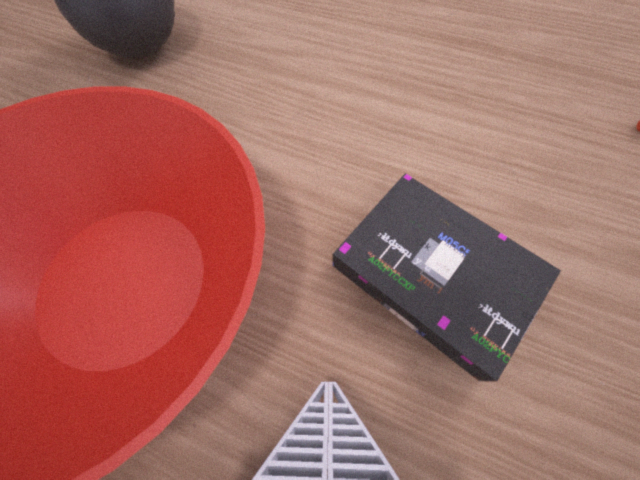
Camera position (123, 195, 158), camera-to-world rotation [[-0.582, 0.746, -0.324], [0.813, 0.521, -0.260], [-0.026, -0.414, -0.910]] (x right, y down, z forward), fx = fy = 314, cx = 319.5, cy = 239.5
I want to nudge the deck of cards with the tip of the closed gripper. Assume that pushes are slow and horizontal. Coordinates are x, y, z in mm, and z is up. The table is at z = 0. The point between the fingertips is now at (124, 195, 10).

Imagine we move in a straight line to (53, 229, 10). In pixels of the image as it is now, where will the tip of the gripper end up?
(472, 296)

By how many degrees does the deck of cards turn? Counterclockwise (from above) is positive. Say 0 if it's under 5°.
30

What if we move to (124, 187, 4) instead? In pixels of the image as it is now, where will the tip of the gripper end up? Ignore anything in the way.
(312, 373)
